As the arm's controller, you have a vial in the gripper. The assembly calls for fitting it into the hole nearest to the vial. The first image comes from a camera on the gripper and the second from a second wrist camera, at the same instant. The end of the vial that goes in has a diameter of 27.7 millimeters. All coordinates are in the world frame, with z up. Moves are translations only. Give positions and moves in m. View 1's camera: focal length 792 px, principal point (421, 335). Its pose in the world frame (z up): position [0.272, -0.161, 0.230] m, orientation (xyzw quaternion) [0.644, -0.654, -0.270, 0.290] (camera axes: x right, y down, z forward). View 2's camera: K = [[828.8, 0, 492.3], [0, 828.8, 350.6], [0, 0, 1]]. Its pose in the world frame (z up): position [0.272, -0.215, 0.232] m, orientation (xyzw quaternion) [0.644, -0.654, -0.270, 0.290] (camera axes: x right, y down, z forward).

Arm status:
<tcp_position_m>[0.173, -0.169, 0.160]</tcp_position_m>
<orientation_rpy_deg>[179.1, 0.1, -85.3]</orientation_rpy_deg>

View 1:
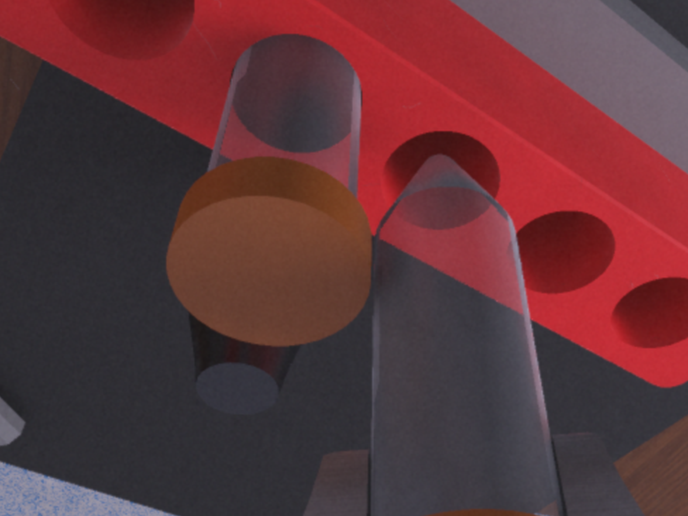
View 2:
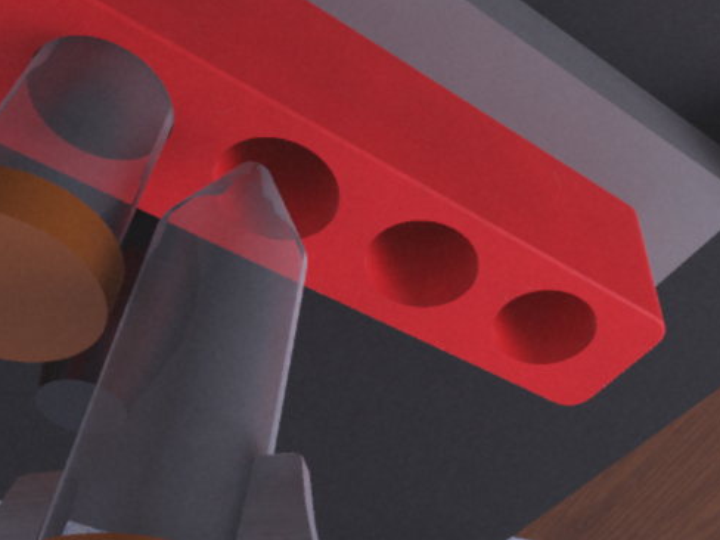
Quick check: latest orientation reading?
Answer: [179.1, 0.1, -85.3]
